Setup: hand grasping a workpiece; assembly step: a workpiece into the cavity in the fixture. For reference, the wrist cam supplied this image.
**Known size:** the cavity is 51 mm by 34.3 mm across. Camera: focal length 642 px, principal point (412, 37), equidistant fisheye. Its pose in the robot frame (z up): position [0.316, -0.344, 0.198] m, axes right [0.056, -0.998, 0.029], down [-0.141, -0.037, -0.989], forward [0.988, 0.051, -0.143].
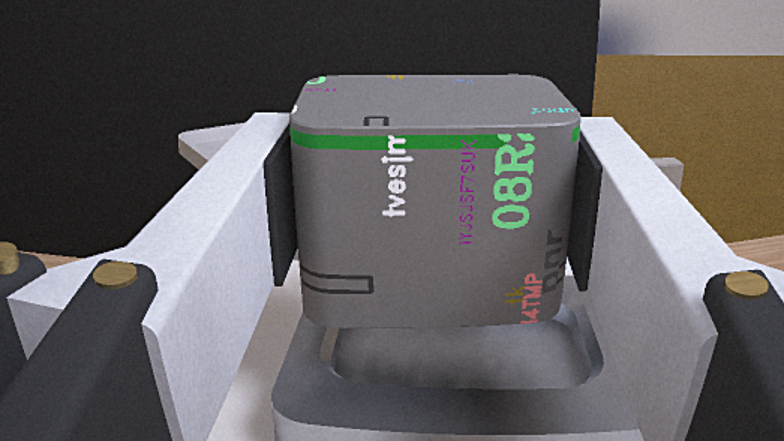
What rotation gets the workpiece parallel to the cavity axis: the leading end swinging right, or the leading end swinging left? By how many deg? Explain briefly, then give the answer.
Leading end at (430, 281)
30 mm back along its center line: (432, 140)
If it were straight, that would be at (436, 137)
The difference has a component of 3.4 px left
At about 5.56 px/mm, that's 3.4 / 5.56 = 0.6 mm
Its tail end leans asin(0.6 / 30) = 1° that way, so its leading end points right
Answer: Left, 1 degree
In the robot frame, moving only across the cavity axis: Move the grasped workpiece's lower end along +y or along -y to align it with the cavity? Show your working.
Move right ≈ 7.0 mm, along [-0.02, -1.00, 0.00]
Move to the far side ≈ 0.8 mm, along [1.00, -0.02, 0.00]
y: 7.0 × -1.0 + 0.8 × -0.02 = -7.0 mm
Answer: -y
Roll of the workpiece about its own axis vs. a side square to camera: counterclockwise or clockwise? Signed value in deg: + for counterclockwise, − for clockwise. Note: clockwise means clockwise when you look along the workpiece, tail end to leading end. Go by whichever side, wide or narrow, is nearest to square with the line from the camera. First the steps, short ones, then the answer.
Across its leading end, its midline runs from (308, 281) to (549, 276)
Square to the camera, that would run from (309, 277) to (550, 281)
So it's rolled about 4° counterclockwise
Answer: +4
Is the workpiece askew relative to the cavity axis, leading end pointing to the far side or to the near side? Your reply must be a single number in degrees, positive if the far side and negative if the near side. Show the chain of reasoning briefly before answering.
If it were straight, the workpiece would be seen about 60° from end-on
It's seen about 57° from end-on
Its tail end leans 60 - 57 = 3° to the near side, so its leading end points to the far side
Answer: +3
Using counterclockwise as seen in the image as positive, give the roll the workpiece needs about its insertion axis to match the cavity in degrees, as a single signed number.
-5
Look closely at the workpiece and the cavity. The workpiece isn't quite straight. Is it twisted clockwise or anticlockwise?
anticlockwise
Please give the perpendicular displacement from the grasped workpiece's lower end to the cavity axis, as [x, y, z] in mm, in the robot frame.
[0.6, -7.0, 0.0]
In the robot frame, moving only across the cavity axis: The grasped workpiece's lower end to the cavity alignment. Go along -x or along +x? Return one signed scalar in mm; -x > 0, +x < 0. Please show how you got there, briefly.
Move right ≈ 7.0 mm, along [-0.02, -1.00, 0.00]
Move to the far side ≈ 0.8 mm, along [1.00, -0.02, 0.00]
x: 7.0 × -0.02 + 0.8 × 1.0 = 0.7 mm
Answer: -0.7
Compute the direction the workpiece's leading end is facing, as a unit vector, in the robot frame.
[0.06, -0.02, -1.00]
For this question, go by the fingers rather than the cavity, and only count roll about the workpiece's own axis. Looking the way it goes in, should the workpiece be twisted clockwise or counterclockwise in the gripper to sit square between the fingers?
It should be twisted clockwise in the gripper.
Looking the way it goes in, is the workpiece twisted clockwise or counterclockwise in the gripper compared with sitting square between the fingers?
It's twisted counterclockwise in the gripper.
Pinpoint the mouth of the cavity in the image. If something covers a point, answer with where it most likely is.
(462, 330)
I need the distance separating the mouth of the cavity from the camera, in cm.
13.6 cm
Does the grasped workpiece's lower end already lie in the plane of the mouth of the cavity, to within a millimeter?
No
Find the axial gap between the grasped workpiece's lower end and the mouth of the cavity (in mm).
12.0 mm
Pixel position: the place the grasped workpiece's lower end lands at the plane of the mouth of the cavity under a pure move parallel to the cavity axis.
(427, 331)
